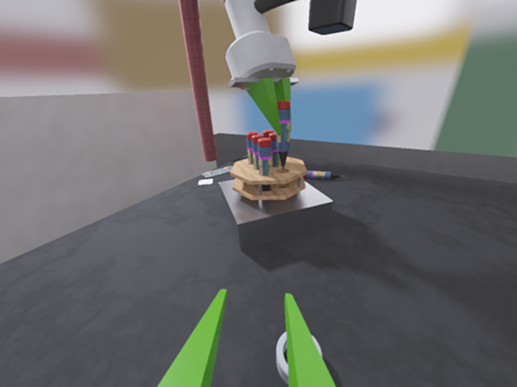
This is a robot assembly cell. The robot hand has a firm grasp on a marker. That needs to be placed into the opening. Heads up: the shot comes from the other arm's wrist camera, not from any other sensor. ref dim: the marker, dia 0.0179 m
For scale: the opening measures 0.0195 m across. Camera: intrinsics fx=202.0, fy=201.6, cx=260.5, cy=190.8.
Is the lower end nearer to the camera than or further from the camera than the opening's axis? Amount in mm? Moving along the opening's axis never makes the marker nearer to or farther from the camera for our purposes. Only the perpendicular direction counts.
Unclear from this view: somewhere between 14.0 mm nearer and 4.0 mm further. A closer look or another angle would help.
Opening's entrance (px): (282, 170)
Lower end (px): (283, 170)
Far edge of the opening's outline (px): (282, 168)
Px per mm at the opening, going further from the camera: 0.2
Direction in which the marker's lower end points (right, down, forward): [0.05, 0.89, 0.45]
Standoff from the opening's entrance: 1.2 mm
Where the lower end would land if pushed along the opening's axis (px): (283, 170)
